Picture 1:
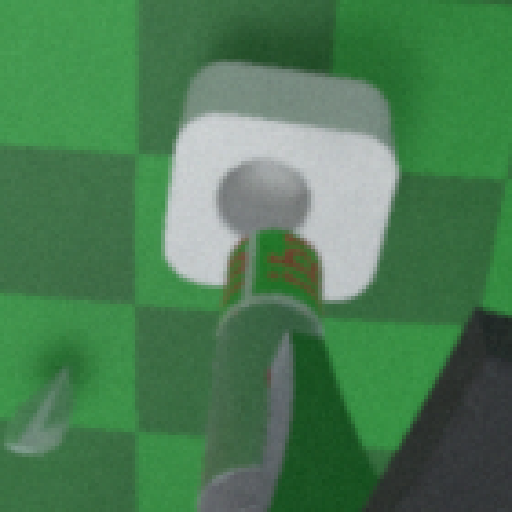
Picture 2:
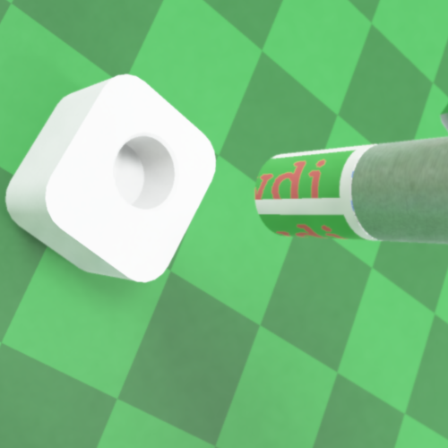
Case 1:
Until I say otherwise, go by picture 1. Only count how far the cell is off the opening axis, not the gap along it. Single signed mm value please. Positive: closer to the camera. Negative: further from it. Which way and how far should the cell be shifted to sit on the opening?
-8
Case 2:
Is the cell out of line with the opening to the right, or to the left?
right
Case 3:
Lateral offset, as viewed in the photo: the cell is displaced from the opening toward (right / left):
Right
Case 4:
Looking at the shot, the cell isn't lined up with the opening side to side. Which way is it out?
Right
